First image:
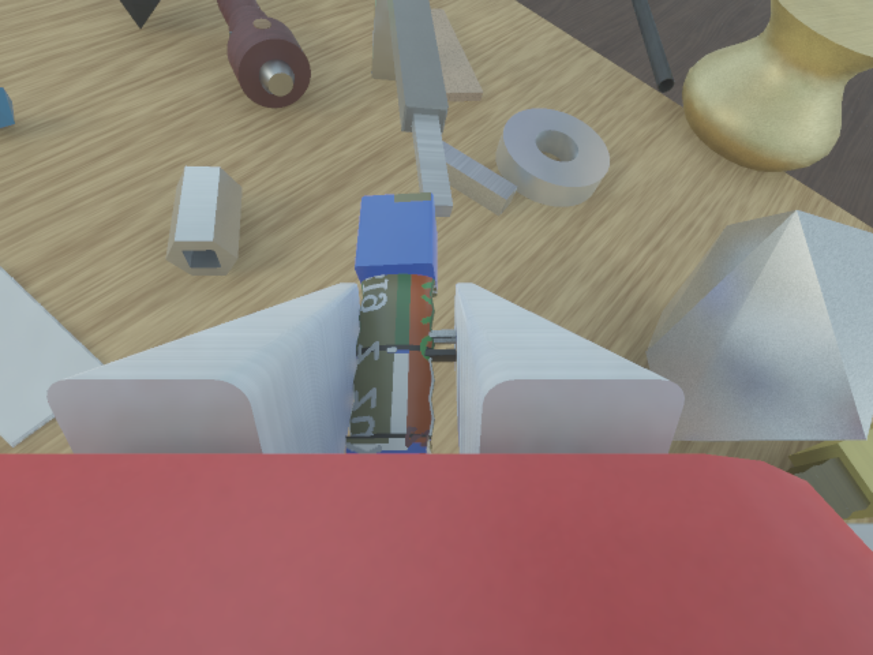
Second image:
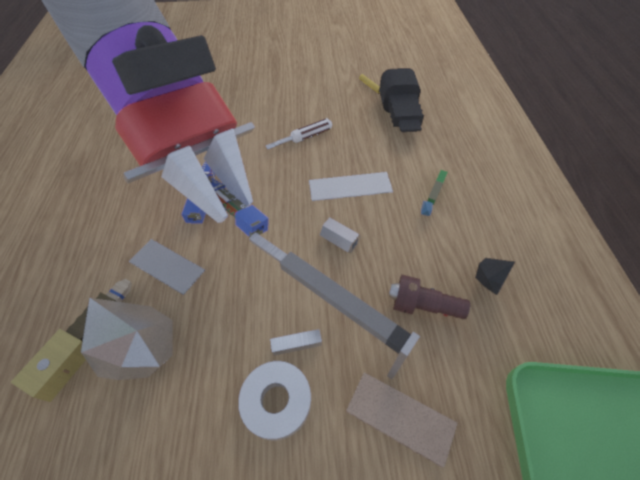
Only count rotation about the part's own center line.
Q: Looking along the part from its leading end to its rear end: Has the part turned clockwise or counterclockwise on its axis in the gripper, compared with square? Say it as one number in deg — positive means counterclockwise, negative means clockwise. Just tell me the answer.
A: -5
